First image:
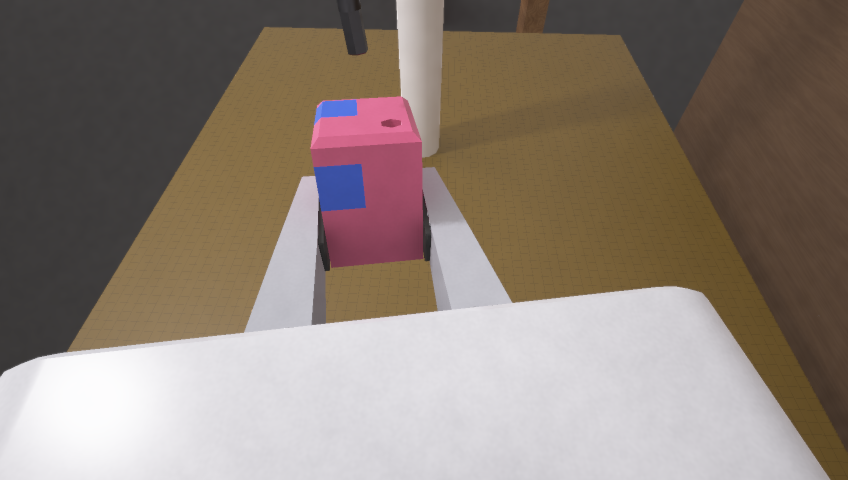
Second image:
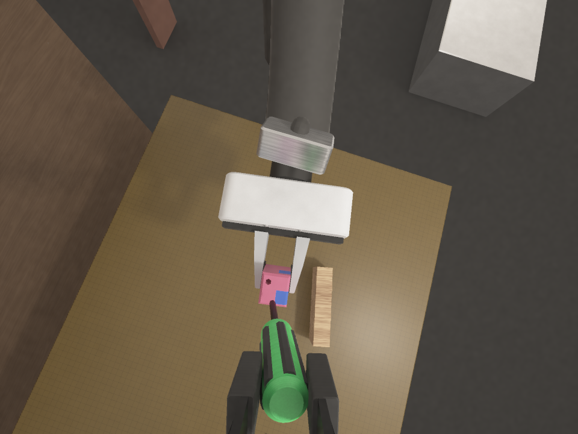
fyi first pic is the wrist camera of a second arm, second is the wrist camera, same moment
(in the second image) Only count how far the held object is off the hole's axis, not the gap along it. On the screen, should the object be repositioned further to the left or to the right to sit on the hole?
It should be repositioned further to the left.
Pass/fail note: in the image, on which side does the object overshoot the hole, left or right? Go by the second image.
Right
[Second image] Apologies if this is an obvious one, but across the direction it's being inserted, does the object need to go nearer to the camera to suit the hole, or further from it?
nearer
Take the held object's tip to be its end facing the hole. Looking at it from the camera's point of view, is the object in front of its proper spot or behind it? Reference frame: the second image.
behind
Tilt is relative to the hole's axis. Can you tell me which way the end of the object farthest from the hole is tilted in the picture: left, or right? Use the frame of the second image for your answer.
Right
